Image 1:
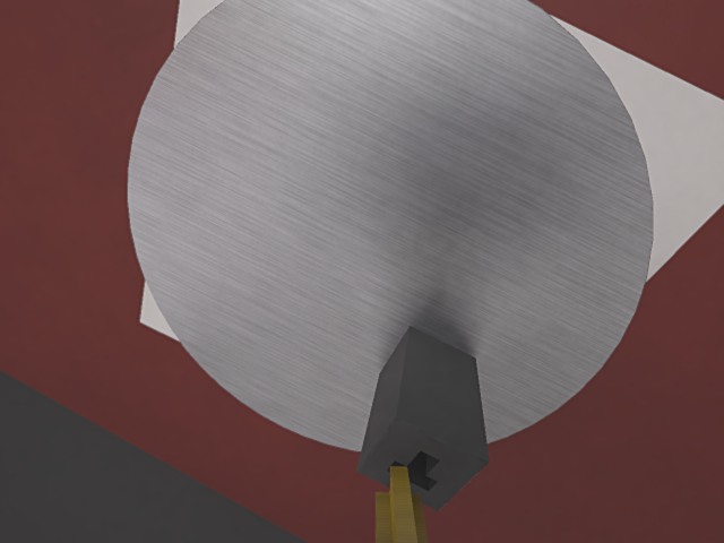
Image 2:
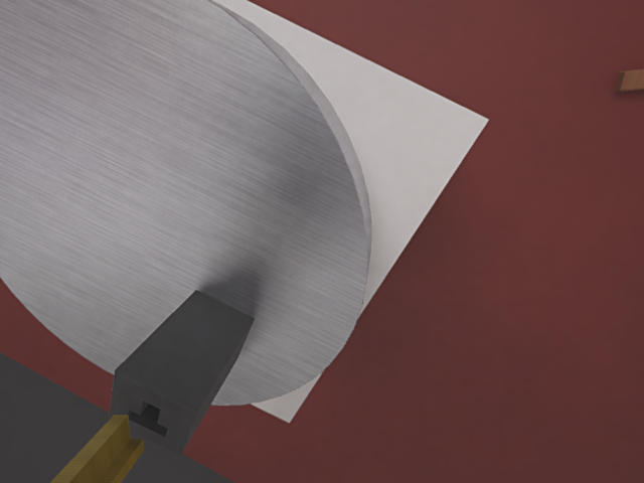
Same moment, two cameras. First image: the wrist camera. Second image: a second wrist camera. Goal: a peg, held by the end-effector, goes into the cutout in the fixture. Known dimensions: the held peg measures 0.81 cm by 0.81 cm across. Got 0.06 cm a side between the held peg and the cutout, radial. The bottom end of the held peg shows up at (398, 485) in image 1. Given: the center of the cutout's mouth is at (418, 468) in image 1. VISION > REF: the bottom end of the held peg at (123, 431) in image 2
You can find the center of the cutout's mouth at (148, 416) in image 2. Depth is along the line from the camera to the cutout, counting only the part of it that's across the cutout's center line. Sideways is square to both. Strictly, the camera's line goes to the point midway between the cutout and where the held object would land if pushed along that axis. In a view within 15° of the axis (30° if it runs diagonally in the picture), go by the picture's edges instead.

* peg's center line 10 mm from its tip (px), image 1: (402, 536)
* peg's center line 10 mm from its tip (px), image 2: (85, 476)
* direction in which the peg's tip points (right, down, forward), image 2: [0.03, -0.18, 0.98]
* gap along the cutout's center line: 3.4 mm
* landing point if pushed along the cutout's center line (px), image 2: (135, 416)
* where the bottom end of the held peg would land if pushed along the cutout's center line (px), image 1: (400, 468)
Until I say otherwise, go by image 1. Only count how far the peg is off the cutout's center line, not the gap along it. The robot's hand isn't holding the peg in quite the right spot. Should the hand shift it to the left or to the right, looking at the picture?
It should shift it to the right.
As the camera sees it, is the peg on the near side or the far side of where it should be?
the far side
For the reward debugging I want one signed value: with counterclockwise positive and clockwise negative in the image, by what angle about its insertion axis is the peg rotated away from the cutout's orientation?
24°
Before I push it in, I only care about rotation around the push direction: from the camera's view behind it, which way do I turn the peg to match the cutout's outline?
Clockwise
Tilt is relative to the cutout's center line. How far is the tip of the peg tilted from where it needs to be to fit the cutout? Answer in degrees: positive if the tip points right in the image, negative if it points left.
-10°
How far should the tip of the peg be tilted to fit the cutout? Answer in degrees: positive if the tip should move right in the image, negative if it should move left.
+10°
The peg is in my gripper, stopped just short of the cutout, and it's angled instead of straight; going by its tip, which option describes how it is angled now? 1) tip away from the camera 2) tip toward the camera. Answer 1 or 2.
1
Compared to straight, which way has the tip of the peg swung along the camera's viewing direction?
Away from the camera
